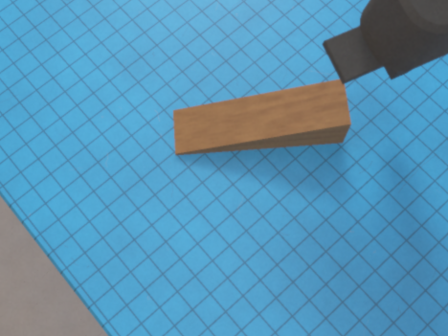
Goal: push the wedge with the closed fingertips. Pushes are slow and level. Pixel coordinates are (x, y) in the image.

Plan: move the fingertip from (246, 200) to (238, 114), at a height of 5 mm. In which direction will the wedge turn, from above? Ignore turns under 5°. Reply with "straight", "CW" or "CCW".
CW
